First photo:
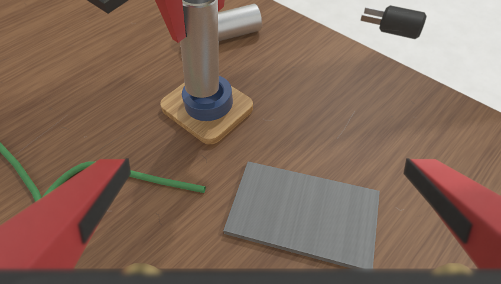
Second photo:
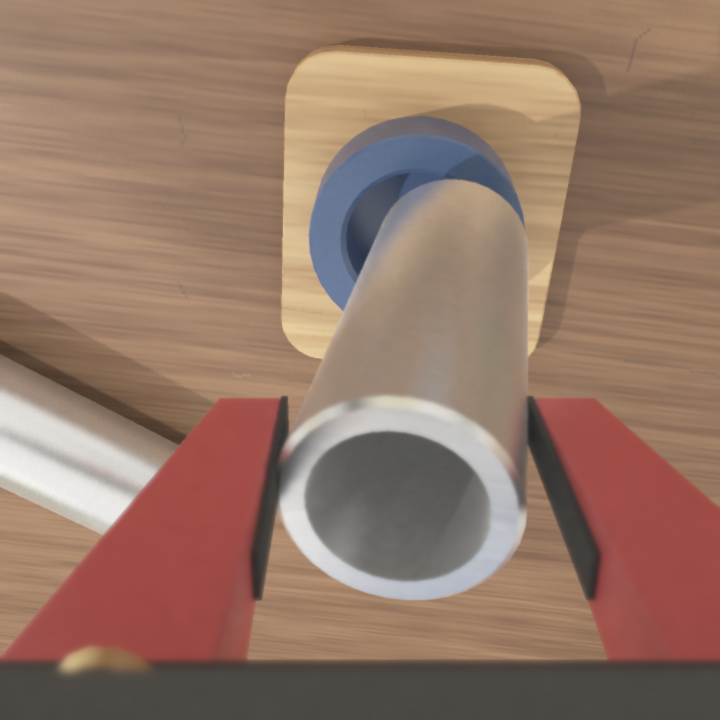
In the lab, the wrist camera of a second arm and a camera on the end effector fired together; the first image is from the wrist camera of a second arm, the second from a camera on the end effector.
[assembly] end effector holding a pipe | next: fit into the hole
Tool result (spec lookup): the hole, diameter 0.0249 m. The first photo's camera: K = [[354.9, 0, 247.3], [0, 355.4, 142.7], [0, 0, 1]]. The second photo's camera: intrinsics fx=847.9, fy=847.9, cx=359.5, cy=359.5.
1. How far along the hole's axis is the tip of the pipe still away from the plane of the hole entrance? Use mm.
10.5 mm
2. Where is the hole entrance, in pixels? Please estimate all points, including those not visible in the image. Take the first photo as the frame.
(206, 91)
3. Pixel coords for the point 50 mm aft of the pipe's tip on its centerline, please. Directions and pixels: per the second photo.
(416, 417)
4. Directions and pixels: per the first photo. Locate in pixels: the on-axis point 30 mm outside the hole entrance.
(200, 59)
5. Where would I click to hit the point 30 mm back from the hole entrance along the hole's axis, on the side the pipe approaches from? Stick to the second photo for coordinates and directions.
(419, 320)
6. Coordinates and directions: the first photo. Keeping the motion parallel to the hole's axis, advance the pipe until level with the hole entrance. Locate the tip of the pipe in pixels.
(204, 96)
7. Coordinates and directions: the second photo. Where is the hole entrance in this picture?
(416, 242)
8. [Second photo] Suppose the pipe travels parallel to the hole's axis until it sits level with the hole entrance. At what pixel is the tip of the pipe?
(448, 229)
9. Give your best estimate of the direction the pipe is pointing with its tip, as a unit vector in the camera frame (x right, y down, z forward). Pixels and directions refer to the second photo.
[0.17, -0.48, 0.86]
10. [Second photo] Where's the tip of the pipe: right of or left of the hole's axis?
Right
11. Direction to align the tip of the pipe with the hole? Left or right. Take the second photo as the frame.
Left
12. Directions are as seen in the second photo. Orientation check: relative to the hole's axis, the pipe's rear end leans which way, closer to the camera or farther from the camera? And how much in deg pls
Closer, 1°
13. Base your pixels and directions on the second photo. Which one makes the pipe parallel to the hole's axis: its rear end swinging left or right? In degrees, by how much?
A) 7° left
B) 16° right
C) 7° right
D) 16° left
C
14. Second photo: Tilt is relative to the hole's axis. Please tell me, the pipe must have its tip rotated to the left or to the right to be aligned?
To the left.
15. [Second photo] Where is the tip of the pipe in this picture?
(451, 253)
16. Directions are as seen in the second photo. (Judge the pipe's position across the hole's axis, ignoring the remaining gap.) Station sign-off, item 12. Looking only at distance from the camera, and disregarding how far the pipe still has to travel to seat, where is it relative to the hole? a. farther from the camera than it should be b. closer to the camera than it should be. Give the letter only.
b
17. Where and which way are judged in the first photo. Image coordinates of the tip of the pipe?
(202, 86)
